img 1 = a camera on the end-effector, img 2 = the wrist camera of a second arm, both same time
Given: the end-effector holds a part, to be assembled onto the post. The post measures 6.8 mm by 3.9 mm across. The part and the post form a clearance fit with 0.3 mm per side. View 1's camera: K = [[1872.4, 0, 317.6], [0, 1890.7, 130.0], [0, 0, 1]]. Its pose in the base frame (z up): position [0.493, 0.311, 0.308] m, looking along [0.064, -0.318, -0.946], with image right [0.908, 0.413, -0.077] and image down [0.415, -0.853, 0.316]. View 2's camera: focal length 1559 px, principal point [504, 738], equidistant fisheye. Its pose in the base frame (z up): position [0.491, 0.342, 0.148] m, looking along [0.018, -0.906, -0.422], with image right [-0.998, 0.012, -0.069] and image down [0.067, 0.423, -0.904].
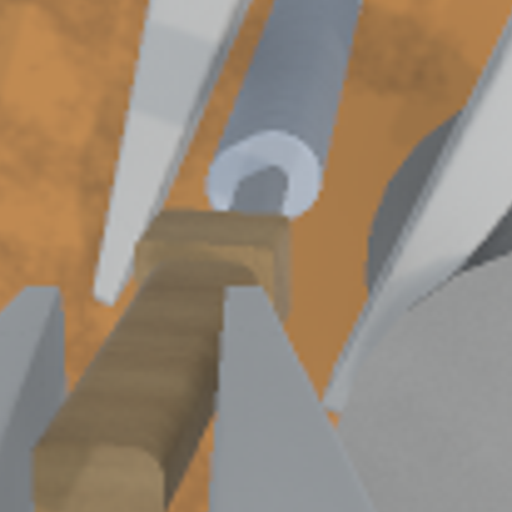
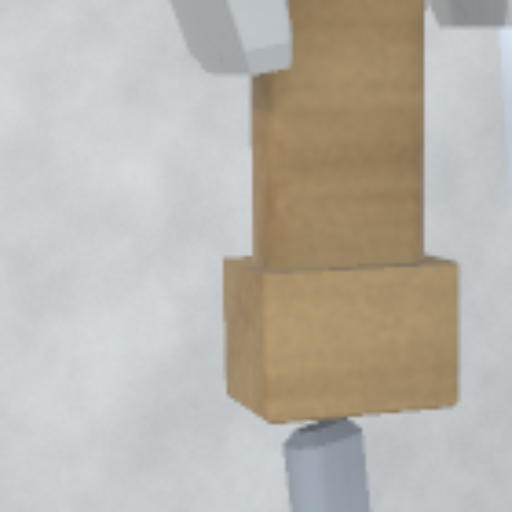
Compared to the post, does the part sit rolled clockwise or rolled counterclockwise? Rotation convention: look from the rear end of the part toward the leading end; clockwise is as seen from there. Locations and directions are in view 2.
Clockwise

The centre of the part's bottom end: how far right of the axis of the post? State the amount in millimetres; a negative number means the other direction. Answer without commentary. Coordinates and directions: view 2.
1

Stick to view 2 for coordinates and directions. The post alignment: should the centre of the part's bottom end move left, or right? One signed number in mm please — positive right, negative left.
-1

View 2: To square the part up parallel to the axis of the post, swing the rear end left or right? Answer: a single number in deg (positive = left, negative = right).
5

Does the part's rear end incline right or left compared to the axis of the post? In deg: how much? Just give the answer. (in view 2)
5° right
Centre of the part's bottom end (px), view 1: [225, 260]
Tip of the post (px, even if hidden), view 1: [239, 261]
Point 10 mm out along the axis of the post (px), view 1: [228, 299]
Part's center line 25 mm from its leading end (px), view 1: [170, 356]
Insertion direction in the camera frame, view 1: [0.08, -0.32, 0.95]
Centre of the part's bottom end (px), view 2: [339, 401]
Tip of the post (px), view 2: [321, 424]
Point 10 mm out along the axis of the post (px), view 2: [307, 289]
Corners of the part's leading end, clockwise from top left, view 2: [223, 395], [402, 379], [462, 407], [268, 426]
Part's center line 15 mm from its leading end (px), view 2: [337, 195]
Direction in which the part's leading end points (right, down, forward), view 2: [-0.01, 0.91, 0.41]
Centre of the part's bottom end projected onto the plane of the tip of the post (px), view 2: [342, 423]
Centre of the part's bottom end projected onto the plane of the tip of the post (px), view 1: [227, 255]
